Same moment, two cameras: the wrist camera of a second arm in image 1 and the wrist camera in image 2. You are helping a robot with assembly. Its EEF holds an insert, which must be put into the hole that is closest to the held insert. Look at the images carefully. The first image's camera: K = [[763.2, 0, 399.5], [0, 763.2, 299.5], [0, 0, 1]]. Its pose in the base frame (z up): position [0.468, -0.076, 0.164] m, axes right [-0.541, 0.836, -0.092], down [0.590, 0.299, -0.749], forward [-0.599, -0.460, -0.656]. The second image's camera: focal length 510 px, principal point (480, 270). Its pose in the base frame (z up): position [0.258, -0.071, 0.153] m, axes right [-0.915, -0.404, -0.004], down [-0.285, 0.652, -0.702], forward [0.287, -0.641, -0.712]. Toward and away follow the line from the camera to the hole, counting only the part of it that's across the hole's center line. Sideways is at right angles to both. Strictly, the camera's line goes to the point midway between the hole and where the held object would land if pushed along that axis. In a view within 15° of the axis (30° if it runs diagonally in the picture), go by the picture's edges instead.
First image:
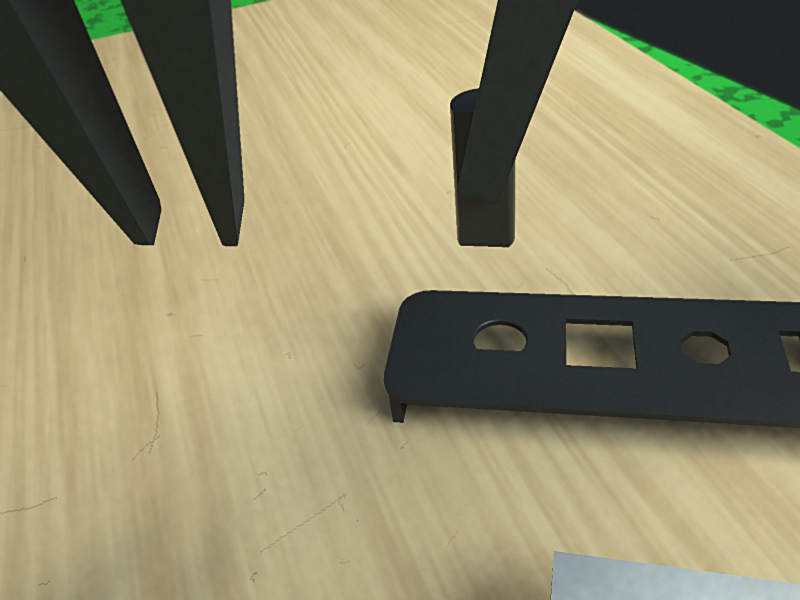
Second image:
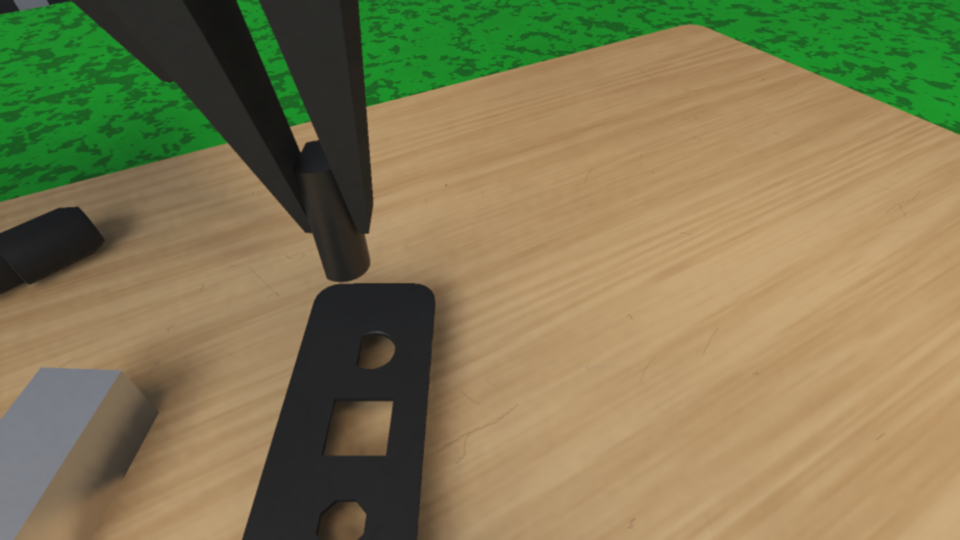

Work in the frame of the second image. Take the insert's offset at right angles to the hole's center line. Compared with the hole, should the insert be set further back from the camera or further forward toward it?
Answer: Further forward

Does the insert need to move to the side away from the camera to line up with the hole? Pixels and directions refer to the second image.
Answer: No

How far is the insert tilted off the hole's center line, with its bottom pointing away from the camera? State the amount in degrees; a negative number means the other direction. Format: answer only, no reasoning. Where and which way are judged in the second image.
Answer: 0.0
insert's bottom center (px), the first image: (485, 236)
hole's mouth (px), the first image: (499, 338)
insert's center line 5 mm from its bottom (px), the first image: (485, 219)
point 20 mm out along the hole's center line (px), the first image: (499, 283)
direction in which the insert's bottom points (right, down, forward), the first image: [0.09, 0.75, 0.66]
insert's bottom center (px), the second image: (345, 264)
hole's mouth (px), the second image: (372, 349)
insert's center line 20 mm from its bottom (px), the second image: (330, 208)
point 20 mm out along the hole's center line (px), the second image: (362, 310)
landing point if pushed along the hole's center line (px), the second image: (366, 342)
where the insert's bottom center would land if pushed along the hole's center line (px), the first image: (488, 343)

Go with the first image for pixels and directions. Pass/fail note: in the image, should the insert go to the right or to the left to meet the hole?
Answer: To the right

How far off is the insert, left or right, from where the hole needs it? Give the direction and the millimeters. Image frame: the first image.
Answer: 3 mm left
